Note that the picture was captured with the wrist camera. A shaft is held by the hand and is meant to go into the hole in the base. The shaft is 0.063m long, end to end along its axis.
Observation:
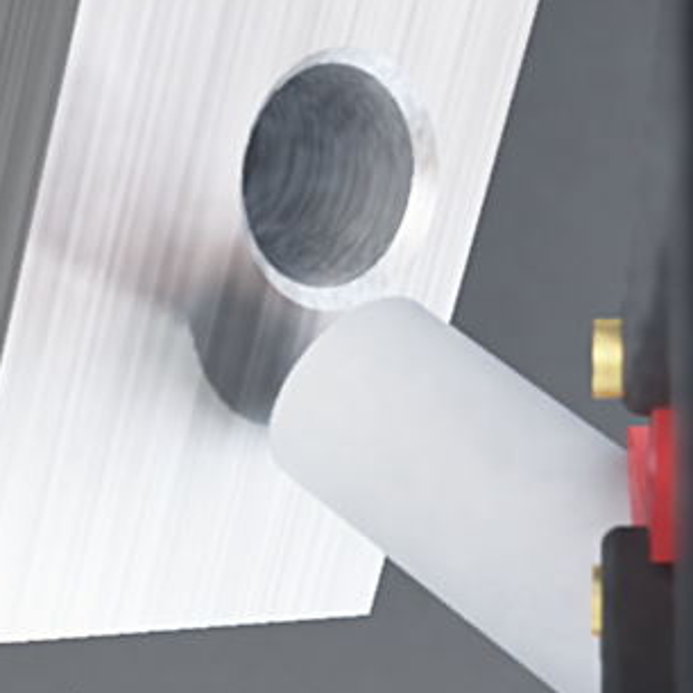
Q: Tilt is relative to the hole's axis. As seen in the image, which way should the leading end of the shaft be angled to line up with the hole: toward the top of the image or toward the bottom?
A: bottom
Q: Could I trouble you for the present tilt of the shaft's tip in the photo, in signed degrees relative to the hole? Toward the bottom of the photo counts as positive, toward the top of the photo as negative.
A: -15°
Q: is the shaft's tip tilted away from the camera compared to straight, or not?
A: no
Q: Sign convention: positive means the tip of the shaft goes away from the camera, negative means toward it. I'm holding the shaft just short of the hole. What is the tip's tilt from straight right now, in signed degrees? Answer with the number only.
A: -10
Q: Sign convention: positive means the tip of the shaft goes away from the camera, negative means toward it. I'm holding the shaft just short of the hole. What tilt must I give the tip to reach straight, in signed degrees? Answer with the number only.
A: 10
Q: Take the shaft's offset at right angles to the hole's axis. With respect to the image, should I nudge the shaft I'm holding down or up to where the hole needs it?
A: up
